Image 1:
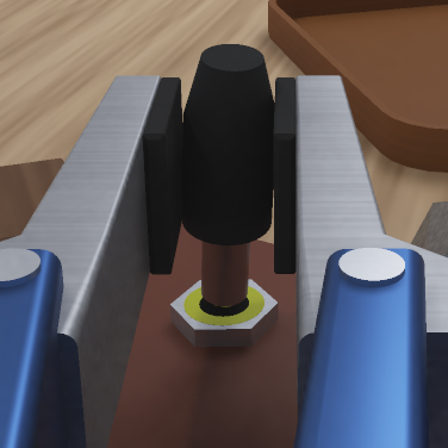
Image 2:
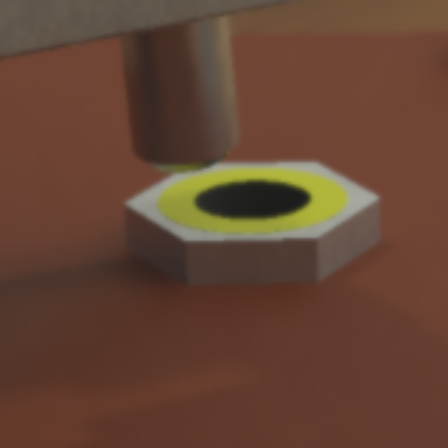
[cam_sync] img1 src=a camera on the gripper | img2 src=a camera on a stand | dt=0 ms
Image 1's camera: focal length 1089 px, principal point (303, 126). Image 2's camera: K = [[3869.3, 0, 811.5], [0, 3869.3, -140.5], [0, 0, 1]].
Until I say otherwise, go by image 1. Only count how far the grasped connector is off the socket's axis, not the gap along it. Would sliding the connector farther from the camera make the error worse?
No

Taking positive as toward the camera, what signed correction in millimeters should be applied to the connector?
-3.9 mm

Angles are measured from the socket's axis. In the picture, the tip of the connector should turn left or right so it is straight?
right

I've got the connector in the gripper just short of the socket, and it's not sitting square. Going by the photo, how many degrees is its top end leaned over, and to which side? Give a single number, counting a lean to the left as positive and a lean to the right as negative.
-3°

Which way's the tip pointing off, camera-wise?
Away from the camera.
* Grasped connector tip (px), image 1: (224, 297)
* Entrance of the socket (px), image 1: (224, 303)
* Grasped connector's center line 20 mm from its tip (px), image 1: (229, 150)
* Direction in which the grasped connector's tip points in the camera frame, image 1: [-0.06, 0.87, 0.48]
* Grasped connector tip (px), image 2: (187, 156)
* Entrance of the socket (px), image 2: (252, 200)
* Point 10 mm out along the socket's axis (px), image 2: (250, 17)
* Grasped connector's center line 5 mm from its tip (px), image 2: (177, 67)
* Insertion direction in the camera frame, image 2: [-0.02, 0.96, 0.26]
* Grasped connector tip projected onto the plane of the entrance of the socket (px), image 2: (188, 216)
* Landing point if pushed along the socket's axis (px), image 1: (224, 320)

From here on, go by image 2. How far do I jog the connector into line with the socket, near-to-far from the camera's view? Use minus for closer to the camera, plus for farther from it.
+2.0 mm

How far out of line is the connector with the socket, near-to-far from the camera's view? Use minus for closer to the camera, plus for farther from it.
-2.0 mm

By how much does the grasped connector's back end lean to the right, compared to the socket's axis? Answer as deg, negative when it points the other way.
-5
